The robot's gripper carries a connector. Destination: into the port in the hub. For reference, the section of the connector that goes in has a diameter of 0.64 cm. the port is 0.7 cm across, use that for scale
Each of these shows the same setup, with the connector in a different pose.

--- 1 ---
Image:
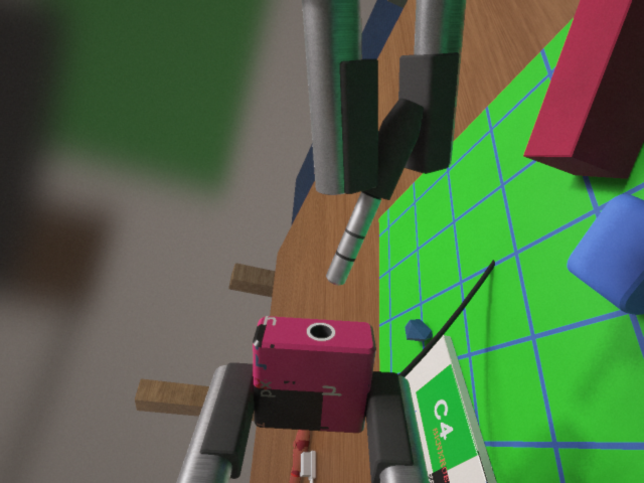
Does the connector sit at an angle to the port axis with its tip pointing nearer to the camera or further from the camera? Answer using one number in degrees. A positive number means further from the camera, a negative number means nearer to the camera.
-7.0
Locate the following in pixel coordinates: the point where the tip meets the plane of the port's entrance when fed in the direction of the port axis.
(331, 320)

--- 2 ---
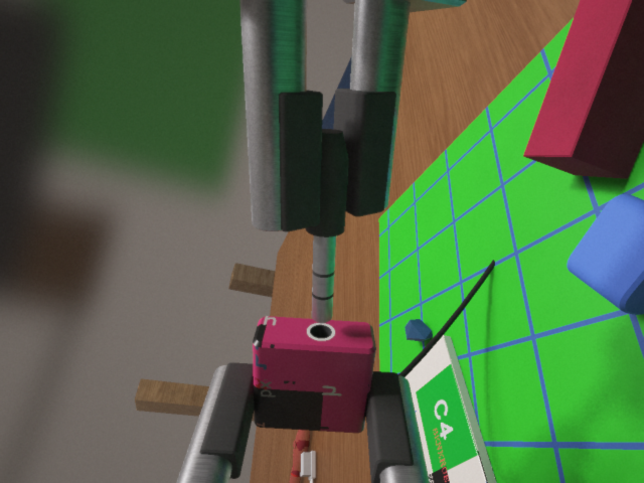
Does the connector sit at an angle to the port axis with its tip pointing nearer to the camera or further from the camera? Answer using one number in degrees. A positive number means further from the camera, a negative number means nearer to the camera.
+1.0
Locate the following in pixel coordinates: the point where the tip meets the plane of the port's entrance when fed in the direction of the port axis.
(320, 331)

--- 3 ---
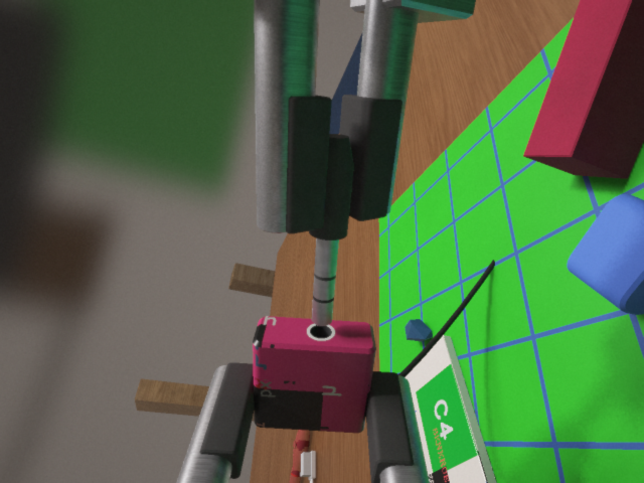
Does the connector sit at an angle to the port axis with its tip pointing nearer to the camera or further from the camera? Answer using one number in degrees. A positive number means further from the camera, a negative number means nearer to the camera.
-0.1
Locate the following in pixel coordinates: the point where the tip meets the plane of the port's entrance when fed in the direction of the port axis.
(321, 331)

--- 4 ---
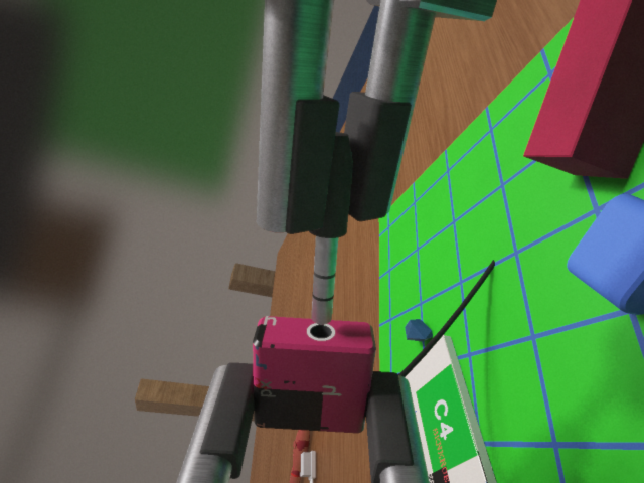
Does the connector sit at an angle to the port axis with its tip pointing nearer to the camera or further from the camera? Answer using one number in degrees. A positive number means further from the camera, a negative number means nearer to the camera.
-0.1
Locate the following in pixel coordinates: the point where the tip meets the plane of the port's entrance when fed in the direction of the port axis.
(320, 331)

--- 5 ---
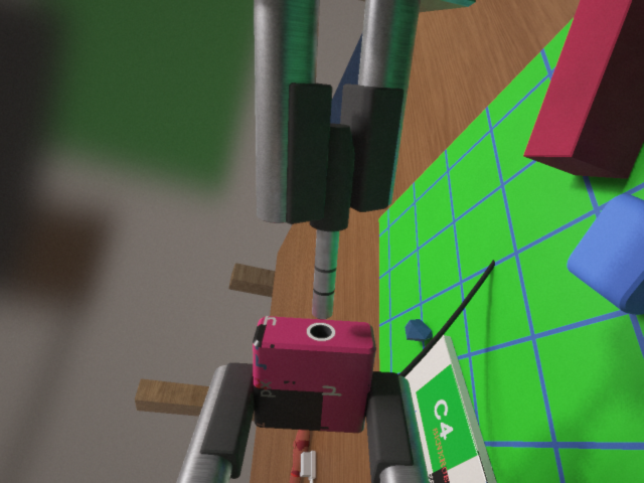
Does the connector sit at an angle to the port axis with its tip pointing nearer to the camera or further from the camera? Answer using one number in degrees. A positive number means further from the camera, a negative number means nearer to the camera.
0.0
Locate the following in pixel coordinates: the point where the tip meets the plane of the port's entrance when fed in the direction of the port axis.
(320, 331)

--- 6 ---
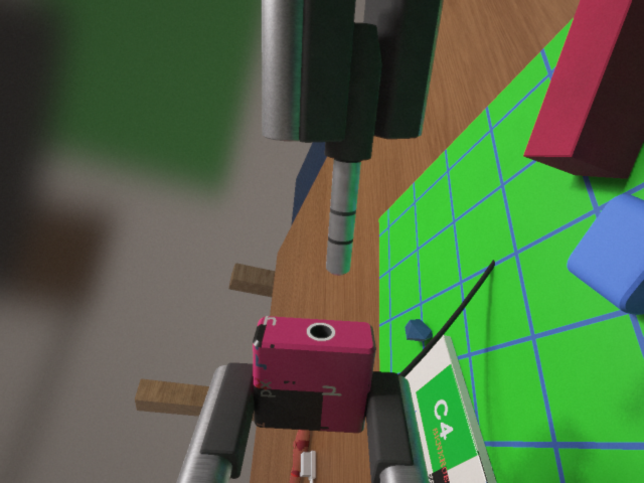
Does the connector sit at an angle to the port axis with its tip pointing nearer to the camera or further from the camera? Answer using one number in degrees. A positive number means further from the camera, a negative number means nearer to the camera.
0.0
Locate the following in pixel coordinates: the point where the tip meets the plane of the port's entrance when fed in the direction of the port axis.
(330, 352)

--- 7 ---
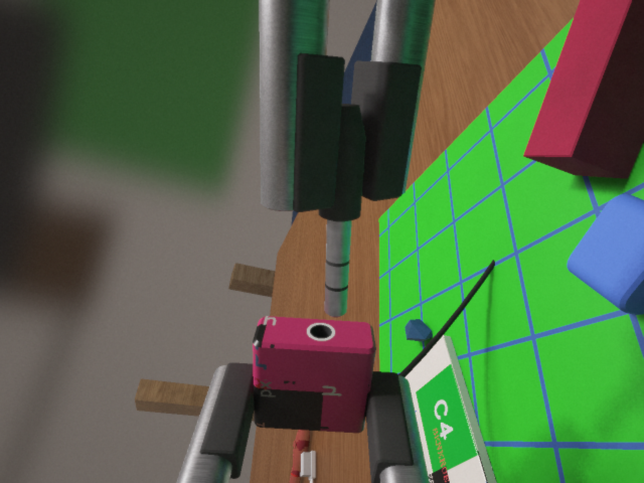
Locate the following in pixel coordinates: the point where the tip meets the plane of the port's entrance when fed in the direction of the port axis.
(332, 344)
